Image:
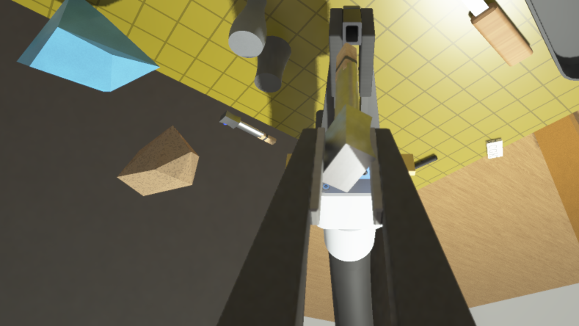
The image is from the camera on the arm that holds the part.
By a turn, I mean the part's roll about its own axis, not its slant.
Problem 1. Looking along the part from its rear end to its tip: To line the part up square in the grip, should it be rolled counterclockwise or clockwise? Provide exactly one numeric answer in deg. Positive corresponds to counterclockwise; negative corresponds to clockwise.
+31

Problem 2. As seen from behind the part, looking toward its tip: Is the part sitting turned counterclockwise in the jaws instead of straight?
no

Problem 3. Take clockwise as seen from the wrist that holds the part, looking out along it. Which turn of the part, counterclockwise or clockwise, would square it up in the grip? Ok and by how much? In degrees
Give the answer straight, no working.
31° counterclockwise
